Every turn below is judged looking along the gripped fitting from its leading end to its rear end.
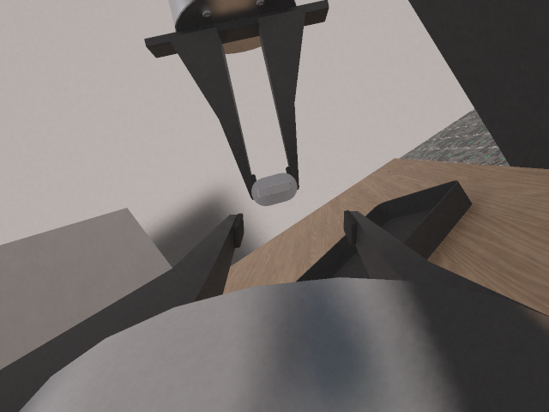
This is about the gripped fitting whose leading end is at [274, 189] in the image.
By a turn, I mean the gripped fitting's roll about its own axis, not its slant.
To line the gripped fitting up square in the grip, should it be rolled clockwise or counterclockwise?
Clockwise
